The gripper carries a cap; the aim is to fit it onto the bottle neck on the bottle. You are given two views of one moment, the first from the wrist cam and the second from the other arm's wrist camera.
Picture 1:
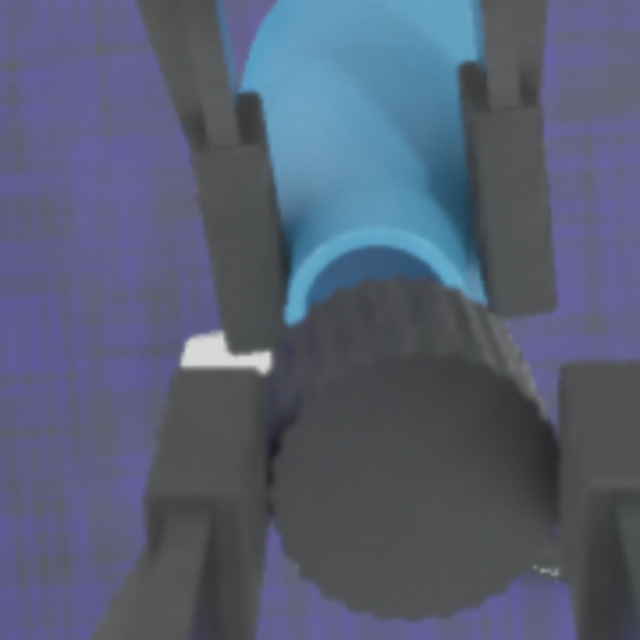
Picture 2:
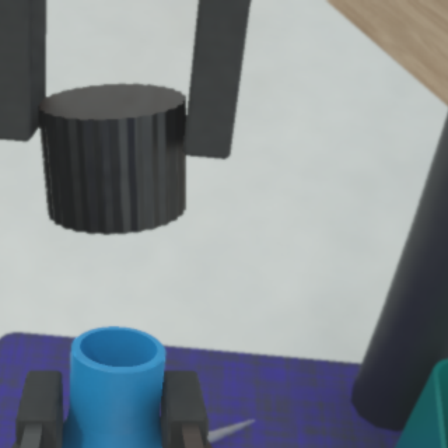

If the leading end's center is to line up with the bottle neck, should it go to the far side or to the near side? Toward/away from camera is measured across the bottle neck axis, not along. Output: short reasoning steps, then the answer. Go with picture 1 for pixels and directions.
Picture 1: leading end at (395, 405), bottle neck at (378, 317)
Picture 2: leading end at (116, 209), bottle neck at (118, 347)
Let g be the gap along the axis, d the offset away from picture 1's camera, and s the offset to the right in picture 1
s ≈ 1.6 mm
In picture 1 it looks 7.5 mm out along the axis: 0.36 g + 0.93 d - 0.01 s = 7.5
In picture 2 it looks 23.3 mm out along the axis: 0.88 g + 0.48 d + 0.05 s = 23.3
Solving: g = 27.9 mm, d = -2.7 mm
So: far side

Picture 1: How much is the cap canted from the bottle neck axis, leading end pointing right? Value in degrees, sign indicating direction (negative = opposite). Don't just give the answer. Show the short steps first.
Leading end at (395, 405)
10 mm back along its center line: (407, 451)
If it were straight, that would be at (394, 453)
The difference has a component of 12.6 px right
At about 12.24 px/mm, that's 12.6 / 12.24 = 1.0 mm
Its rear end leans asin(1.0 / 10) = 6° that way, so its leading end points left
So: -6
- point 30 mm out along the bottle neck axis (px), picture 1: (375, 443)
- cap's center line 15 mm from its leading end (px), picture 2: (112, 117)
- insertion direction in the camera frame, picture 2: [-0.06, 0.83, 0.55]
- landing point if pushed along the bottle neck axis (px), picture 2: (108, 353)
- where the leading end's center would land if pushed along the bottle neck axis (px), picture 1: (395, 291)
